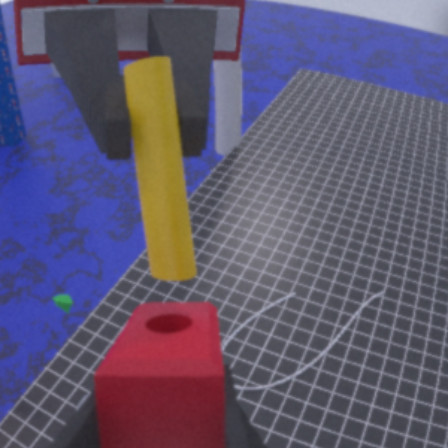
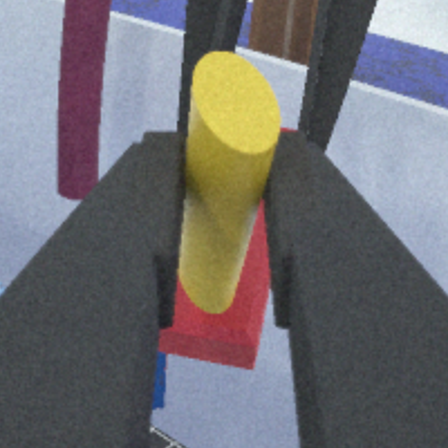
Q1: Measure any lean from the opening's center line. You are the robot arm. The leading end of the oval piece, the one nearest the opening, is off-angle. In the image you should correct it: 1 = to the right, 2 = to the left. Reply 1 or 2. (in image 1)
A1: 2
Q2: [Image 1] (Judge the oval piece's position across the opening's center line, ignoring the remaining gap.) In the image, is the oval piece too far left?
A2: No
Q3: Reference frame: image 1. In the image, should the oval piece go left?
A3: Yes
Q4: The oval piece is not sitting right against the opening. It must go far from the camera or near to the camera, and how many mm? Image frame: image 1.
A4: Near to the camera, by 14.2 mm.
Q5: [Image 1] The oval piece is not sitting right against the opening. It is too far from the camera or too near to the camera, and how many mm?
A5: Too far from the camera, by 14.2 mm.
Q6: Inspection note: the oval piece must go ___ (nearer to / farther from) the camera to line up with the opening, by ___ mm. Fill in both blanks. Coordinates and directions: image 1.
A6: Nearer to, 14.2 mm
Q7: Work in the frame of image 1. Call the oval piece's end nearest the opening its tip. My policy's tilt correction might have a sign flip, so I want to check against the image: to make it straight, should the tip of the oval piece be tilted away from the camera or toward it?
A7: The tip should be tilted toward the camera.
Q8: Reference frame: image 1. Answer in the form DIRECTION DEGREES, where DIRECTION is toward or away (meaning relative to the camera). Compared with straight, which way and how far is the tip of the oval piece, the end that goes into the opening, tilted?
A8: away 6
